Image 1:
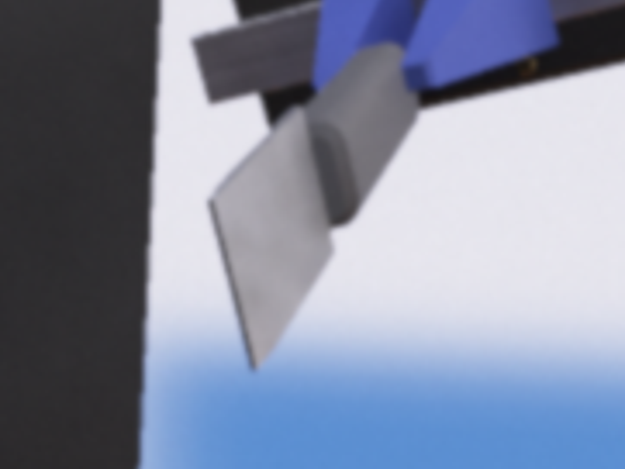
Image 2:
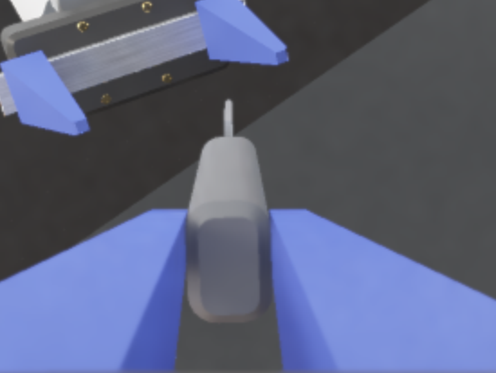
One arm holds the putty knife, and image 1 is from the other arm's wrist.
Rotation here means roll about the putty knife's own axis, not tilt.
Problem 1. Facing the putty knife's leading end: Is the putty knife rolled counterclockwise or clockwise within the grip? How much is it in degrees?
2° clockwise
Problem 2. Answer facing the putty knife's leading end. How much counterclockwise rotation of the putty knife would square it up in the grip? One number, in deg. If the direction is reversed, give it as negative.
+2
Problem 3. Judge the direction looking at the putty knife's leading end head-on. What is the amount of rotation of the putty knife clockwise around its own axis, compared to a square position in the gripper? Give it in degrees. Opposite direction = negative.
+2
